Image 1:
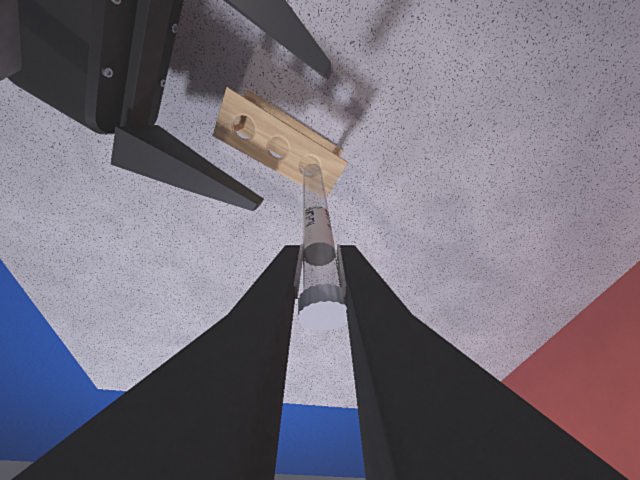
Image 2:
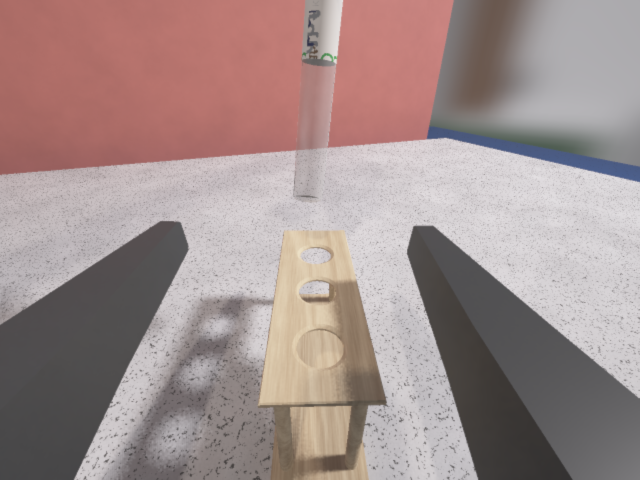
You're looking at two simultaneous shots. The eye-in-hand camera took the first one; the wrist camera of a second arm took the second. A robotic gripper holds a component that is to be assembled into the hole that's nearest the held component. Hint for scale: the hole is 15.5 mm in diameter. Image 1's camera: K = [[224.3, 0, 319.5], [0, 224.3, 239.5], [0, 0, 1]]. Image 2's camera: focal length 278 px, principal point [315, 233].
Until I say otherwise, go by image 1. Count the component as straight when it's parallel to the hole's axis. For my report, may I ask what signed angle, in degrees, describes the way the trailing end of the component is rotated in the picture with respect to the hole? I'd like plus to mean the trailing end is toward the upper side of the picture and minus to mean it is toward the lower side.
-7.8°

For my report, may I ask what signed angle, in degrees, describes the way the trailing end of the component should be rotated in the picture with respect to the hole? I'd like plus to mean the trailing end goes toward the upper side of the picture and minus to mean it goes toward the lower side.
+7.8°

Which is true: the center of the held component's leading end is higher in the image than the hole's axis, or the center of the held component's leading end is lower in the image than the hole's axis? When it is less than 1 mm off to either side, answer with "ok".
Higher

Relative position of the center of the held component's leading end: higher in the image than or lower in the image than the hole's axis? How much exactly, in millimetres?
Higher, 3 mm

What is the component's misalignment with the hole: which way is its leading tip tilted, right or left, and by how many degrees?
Left, 3.7 degrees

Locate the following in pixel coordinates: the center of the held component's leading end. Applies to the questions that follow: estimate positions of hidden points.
[312, 172]

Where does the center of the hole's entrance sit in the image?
[310, 166]

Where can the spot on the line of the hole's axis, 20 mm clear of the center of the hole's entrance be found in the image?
[308, 173]

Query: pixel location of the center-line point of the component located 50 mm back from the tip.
[315, 213]

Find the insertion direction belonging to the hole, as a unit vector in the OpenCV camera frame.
[0.00, -0.53, 0.85]

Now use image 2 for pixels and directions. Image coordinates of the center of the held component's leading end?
[307, 198]

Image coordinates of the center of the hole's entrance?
[315, 253]

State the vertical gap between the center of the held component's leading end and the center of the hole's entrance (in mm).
29 mm

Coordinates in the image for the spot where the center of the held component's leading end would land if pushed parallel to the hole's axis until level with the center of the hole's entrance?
[307, 252]

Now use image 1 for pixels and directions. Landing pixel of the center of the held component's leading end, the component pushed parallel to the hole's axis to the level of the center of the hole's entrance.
[313, 162]

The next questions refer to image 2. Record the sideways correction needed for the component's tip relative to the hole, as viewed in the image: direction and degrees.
Right, 4.8°

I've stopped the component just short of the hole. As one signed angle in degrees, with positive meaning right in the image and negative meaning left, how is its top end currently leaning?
4.8°

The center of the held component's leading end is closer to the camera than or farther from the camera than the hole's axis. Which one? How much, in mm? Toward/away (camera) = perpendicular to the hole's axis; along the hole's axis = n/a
Farther, 1 mm
